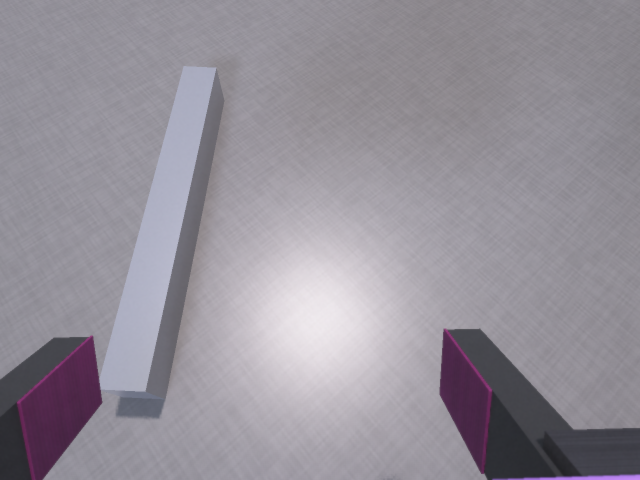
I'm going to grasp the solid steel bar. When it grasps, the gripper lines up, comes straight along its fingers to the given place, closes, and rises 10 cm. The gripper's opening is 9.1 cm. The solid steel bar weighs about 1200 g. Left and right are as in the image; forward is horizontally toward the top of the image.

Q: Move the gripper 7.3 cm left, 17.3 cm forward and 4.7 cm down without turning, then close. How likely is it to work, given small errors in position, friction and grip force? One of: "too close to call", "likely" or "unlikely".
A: unlikely

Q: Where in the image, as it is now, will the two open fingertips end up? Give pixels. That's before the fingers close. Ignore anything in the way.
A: [76, 56] and [244, 56]

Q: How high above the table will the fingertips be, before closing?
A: 7.8 cm

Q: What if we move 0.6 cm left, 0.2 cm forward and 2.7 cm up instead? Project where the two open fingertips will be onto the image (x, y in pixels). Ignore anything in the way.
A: [16, 334] and [448, 325]

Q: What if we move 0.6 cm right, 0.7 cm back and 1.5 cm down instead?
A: [137, 404] and [450, 396]

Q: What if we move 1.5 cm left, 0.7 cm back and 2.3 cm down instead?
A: [75, 406] and [375, 399]

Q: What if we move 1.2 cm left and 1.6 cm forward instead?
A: [70, 309] and [393, 303]

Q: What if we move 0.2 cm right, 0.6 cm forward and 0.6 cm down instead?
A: [119, 352] and [440, 345]

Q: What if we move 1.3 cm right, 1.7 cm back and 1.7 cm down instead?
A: [156, 444] and [476, 435]

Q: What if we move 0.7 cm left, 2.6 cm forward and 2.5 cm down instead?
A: [128, 304] and [392, 299]

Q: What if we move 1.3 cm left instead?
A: [47, 369] and [392, 361]
